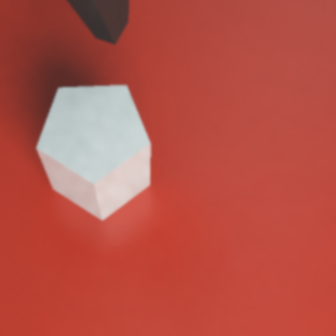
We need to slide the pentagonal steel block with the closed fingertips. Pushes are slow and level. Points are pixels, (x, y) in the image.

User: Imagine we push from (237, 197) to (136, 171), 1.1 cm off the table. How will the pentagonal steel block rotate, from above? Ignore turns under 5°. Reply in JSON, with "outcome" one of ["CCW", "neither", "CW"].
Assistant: {"outcome": "neither"}
